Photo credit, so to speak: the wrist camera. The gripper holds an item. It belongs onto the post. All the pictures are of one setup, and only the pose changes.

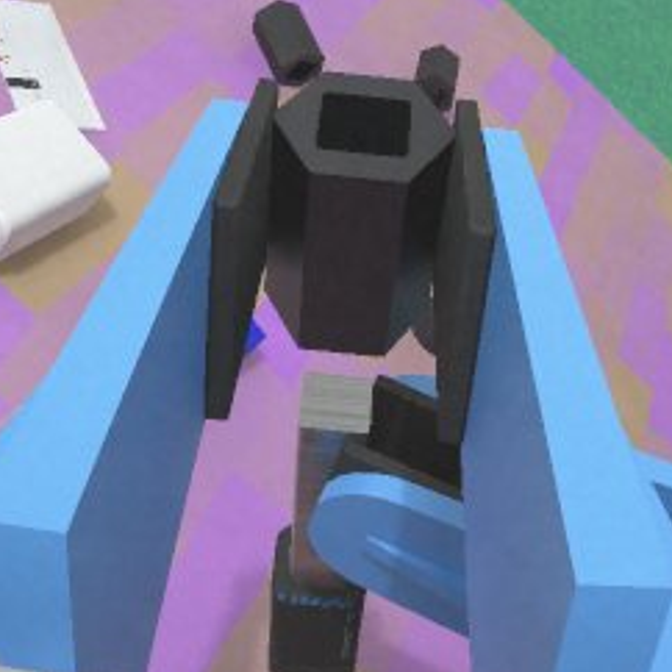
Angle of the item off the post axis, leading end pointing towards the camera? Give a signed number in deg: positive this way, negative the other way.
0

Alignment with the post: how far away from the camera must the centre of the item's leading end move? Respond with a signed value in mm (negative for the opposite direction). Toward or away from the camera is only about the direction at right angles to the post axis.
0.0

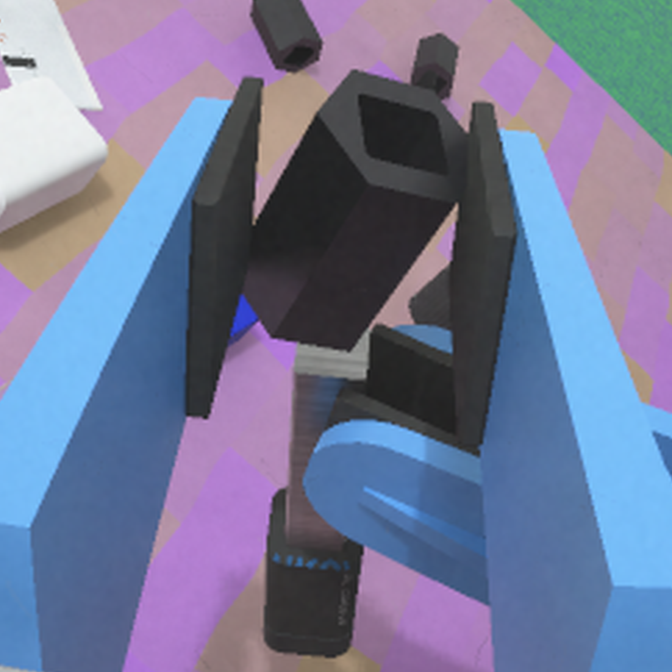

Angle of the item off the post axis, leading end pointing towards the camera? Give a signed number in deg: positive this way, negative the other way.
-2

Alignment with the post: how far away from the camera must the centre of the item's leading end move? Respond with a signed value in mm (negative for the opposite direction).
2.5

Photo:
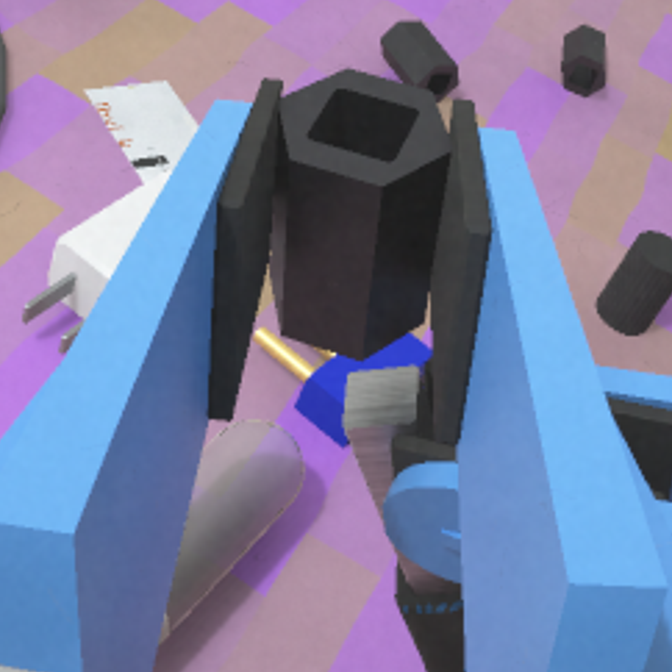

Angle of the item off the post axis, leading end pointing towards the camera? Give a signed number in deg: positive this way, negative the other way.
-6

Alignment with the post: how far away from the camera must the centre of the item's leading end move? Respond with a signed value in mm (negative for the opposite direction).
-4.2

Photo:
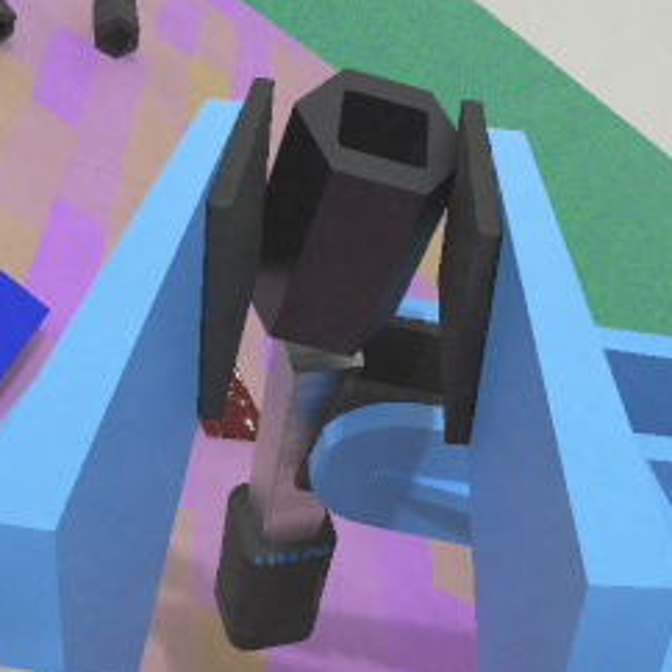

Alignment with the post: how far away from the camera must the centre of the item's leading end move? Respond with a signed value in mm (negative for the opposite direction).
1.1

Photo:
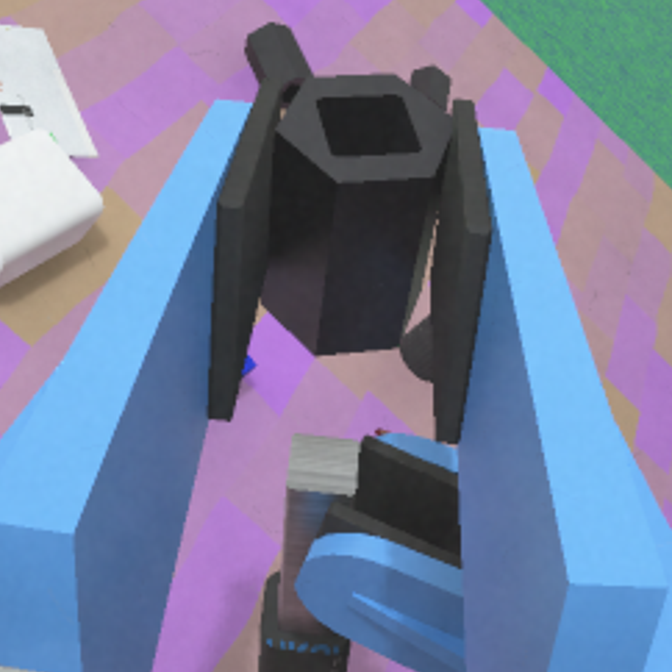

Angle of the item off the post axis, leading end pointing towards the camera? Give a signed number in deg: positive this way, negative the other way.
0

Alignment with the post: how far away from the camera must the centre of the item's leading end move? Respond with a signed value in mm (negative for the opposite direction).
-4.1

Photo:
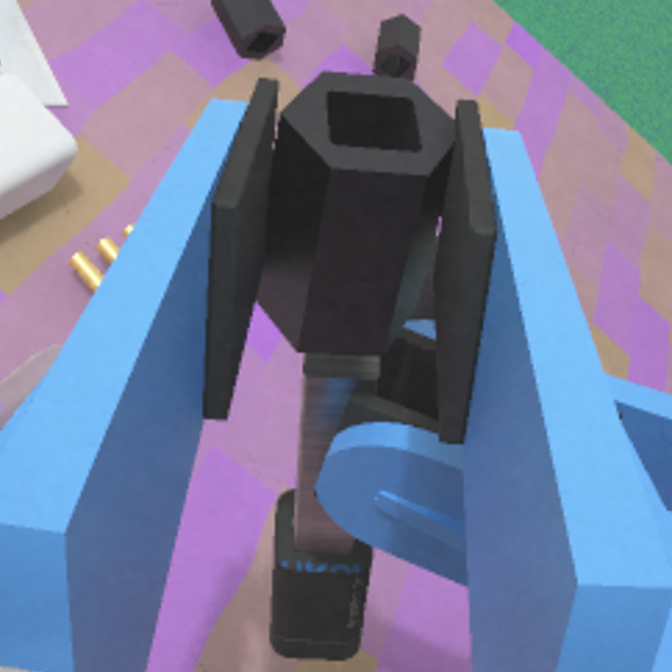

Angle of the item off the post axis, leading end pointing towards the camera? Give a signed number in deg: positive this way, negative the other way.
3

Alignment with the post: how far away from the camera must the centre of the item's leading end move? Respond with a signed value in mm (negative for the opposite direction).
0.5

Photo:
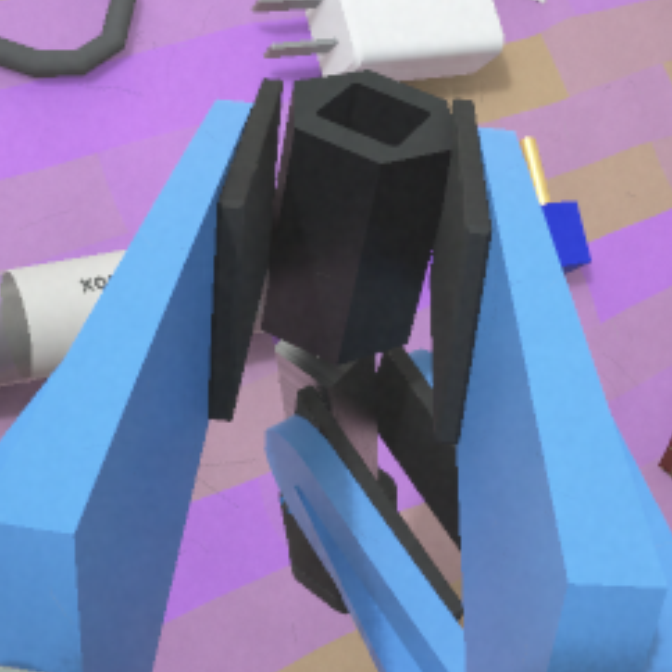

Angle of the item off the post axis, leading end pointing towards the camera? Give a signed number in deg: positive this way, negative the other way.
16

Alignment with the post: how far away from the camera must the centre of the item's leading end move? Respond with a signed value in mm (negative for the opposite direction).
1.2

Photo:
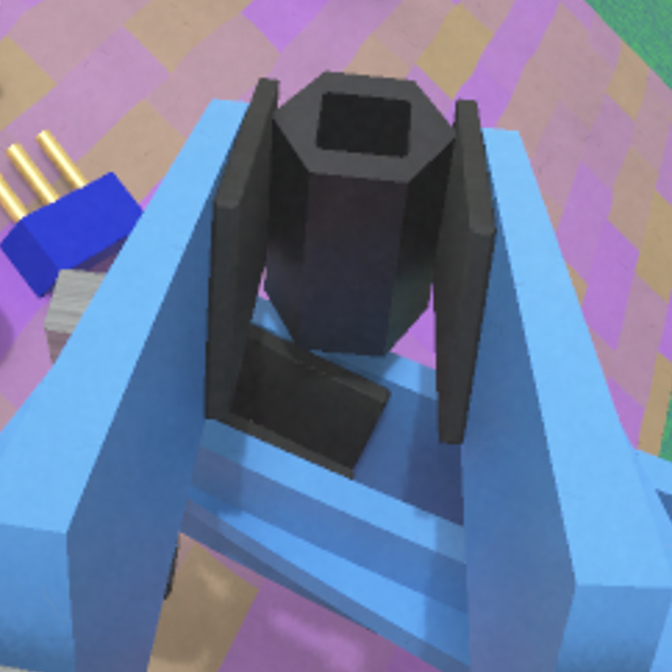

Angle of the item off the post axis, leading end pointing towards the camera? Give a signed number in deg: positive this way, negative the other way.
6
